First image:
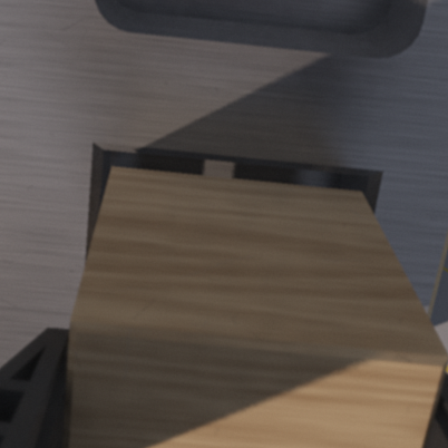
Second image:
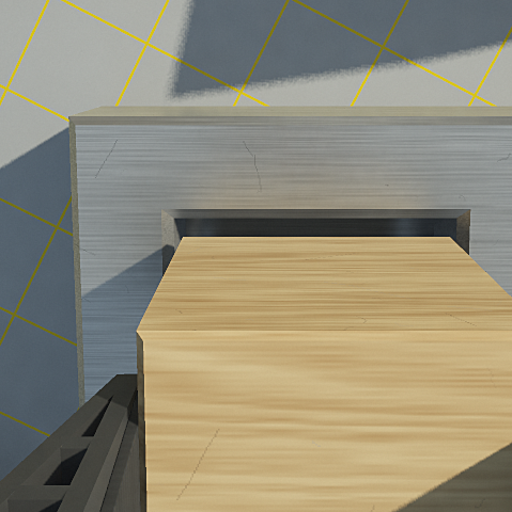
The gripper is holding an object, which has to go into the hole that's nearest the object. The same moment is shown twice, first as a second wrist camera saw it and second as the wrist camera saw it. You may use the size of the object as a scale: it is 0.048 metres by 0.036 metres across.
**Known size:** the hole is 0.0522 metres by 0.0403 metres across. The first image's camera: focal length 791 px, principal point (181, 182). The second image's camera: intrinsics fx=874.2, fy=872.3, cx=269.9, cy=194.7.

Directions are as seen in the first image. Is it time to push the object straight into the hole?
Yes. It's lined up and straight, so push it straight in.
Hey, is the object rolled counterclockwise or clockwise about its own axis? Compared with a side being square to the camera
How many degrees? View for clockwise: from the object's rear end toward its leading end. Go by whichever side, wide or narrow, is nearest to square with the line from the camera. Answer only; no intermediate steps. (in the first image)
Clockwise, 11°
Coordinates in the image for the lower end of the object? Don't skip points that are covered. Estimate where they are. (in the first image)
(225, 260)
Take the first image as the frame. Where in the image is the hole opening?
(224, 259)
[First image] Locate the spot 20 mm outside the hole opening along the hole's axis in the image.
(229, 309)
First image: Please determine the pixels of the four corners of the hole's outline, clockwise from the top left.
(102, 152), (371, 179), (335, 356), (89, 333)
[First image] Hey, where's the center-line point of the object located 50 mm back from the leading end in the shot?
(239, 422)
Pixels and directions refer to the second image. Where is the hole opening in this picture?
(314, 326)
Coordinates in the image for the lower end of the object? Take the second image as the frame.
(315, 331)
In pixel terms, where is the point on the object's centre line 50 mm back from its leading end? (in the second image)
(335, 451)
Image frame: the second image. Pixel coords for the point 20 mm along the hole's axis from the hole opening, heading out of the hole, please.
(321, 363)
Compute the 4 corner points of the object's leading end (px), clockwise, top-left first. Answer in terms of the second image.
(188, 240), (443, 240), (437, 419), (191, 419)
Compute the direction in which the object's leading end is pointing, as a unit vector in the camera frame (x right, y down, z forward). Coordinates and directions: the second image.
[0.00, -0.15, 0.99]
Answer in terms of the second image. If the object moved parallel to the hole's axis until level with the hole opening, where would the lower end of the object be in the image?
(314, 328)
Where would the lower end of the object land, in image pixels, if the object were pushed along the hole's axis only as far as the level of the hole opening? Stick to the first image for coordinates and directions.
(225, 257)
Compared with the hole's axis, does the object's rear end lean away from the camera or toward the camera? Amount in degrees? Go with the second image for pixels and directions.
0°
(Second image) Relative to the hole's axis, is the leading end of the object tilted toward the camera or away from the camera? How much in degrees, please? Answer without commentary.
0°
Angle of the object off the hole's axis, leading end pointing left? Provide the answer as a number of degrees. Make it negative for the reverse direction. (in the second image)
0
